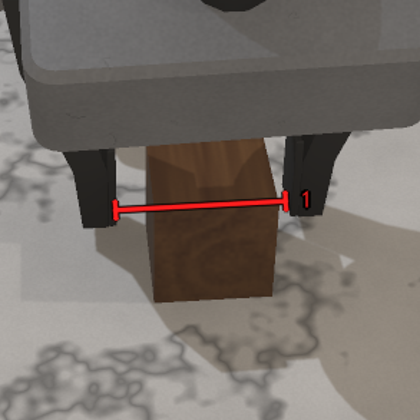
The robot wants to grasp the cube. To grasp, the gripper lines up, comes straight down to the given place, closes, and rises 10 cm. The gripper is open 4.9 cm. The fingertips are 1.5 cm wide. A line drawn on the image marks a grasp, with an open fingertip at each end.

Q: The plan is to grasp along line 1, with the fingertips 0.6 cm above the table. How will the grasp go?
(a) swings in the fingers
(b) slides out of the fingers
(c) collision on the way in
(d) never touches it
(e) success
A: e
